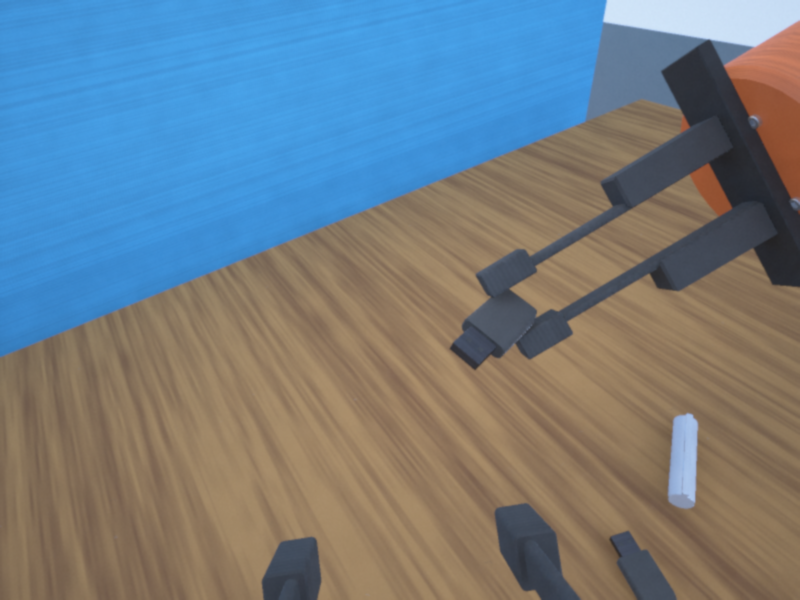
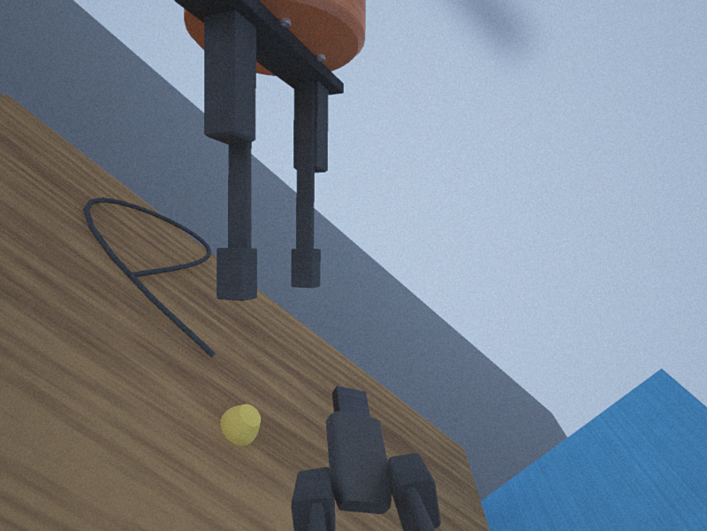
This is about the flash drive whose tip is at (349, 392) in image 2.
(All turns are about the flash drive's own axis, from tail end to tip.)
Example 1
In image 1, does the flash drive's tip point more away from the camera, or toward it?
toward

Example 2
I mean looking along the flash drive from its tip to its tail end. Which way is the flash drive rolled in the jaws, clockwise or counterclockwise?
counterclockwise

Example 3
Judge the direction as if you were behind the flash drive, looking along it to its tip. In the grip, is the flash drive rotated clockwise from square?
yes
